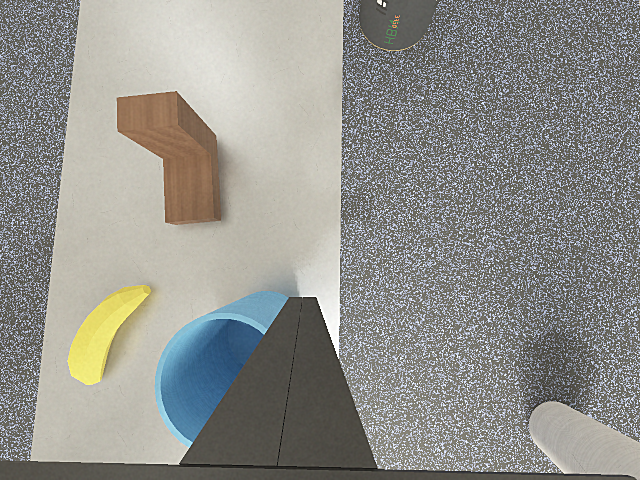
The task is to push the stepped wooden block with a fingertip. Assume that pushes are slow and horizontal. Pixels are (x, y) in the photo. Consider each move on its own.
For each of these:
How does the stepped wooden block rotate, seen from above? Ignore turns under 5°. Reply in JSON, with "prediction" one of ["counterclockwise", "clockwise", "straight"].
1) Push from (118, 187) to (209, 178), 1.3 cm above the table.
{"prediction": "counterclockwise"}
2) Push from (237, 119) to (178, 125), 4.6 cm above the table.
{"prediction": "counterclockwise"}
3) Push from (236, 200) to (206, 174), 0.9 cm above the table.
{"prediction": "clockwise"}
